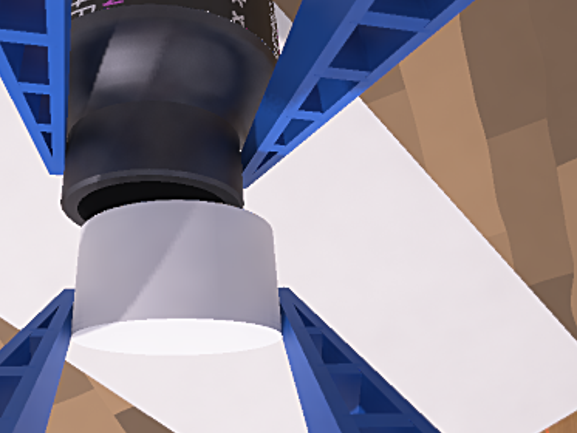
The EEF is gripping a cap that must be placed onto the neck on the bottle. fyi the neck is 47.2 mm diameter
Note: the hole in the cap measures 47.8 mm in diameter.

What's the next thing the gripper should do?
Move the cap 0.006 m left and 0.006 m closer to the camera. Then guide it straight on.
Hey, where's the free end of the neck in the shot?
(153,212)
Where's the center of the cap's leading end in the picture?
(176,236)
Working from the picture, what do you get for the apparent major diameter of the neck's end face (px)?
175
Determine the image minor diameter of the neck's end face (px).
67
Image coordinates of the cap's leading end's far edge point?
(174,264)
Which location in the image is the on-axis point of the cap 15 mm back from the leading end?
(176,293)
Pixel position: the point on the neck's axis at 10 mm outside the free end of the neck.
(152,250)
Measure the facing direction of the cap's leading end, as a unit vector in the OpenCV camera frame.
[-0.01, -0.88, 0.47]
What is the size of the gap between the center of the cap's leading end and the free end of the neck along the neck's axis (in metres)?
0.004
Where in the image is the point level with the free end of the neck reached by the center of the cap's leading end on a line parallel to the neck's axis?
(176,221)
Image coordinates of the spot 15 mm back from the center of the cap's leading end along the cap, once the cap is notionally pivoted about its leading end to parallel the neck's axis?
(176,293)
